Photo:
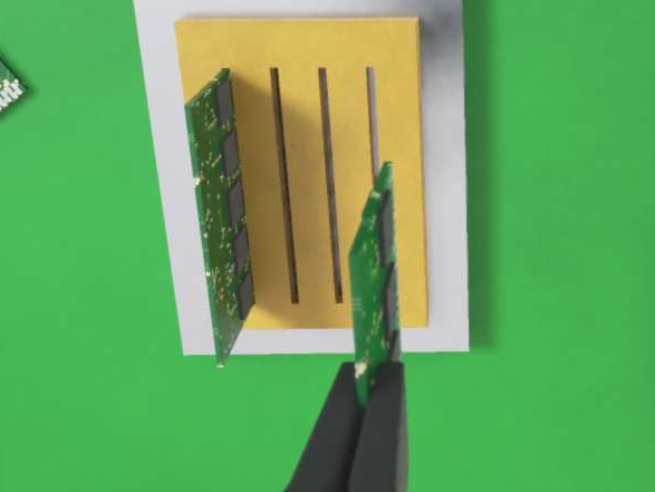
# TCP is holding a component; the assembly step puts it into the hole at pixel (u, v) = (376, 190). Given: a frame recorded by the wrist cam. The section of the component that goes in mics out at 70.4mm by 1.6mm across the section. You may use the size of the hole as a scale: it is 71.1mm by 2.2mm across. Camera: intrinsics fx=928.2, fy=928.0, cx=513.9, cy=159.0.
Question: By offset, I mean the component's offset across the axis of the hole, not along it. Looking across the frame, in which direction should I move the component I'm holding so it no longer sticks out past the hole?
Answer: To the left.
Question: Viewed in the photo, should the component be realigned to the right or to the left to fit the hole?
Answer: Left
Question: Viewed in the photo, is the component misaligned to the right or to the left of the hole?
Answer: Right
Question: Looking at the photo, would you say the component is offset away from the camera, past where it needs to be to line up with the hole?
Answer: No
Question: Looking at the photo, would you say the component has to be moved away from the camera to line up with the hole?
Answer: Yes
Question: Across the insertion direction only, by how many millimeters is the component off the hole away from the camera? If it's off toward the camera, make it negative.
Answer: -7 mm
